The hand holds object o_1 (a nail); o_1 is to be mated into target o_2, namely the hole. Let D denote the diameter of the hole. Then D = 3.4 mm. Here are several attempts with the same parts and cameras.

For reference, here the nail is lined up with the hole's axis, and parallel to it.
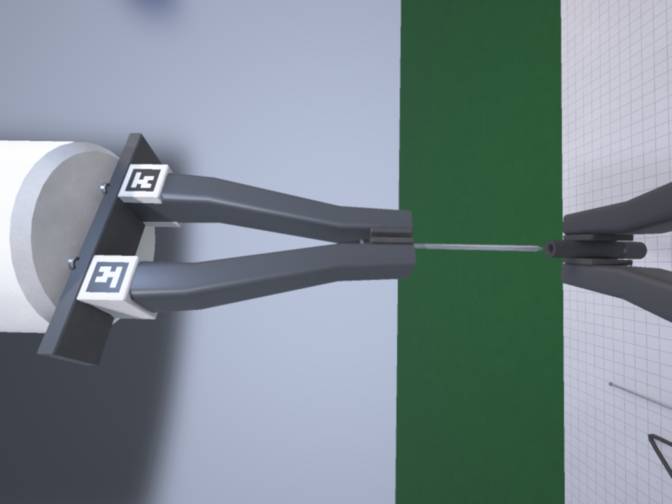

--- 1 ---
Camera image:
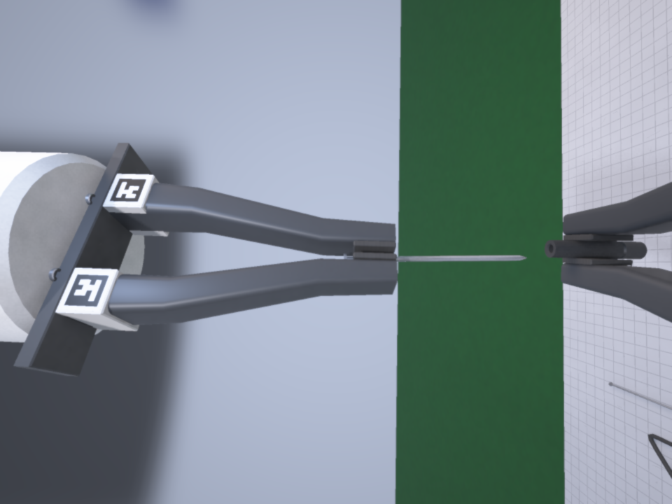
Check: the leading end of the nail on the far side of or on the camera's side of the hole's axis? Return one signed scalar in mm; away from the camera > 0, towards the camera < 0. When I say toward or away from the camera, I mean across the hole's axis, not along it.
0.6

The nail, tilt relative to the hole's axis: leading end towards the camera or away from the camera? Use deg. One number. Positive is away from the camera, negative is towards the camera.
3
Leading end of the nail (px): [526, 257]
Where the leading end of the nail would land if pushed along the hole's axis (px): [548, 258]

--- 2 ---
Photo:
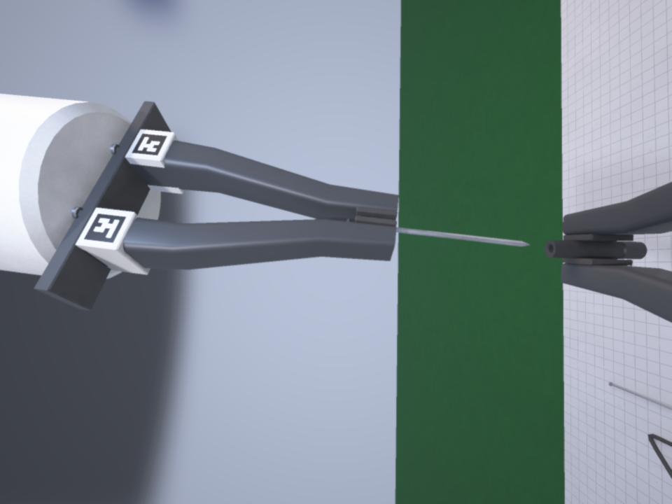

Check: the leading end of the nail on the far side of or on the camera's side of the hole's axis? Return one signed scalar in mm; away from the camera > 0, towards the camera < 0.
-0.4

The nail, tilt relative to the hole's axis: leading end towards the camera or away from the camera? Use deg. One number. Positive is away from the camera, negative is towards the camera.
-3
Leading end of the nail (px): [529, 244]
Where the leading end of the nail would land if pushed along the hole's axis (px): [550, 245]
